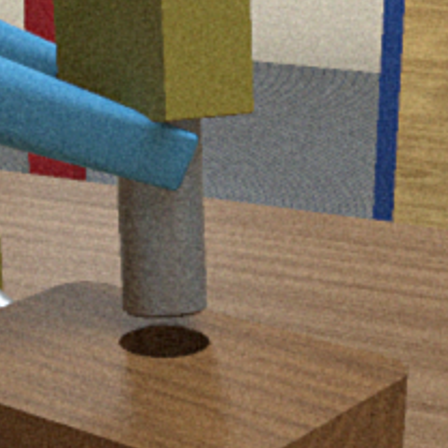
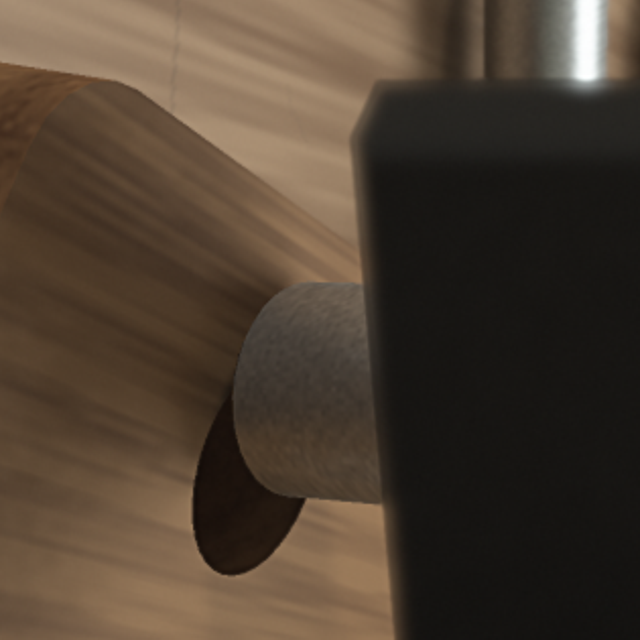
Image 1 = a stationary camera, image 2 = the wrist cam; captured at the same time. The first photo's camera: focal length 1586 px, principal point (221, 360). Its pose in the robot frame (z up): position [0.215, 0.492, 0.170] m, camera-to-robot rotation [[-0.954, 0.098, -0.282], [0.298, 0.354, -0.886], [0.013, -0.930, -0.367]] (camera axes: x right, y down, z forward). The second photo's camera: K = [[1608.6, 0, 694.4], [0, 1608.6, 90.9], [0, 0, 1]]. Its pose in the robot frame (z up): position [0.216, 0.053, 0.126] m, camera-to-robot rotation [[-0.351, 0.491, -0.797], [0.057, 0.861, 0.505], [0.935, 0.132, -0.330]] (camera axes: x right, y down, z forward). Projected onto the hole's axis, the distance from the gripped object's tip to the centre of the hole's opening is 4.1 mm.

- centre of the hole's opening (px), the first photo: (164, 341)
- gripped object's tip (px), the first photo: (165, 311)
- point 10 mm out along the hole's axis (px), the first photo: (164, 300)
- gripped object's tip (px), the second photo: (295, 387)
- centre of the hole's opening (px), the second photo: (261, 465)
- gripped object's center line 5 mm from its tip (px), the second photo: (338, 390)
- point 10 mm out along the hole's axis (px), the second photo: (349, 487)
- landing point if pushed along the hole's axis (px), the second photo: (258, 379)
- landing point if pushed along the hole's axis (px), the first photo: (165, 327)
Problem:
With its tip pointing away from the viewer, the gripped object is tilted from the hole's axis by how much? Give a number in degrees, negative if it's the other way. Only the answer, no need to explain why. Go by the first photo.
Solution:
-10
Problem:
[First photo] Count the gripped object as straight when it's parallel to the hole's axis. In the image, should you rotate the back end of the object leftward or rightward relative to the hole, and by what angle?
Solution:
Rightward, 2°
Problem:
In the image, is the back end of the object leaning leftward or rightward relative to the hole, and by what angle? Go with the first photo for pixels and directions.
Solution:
Leftward, 2°
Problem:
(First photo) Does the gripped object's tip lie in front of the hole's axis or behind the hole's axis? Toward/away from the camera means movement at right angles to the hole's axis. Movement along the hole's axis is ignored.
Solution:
behind
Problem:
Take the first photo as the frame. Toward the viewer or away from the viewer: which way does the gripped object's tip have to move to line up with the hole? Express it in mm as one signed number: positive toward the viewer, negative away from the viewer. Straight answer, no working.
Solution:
9.2
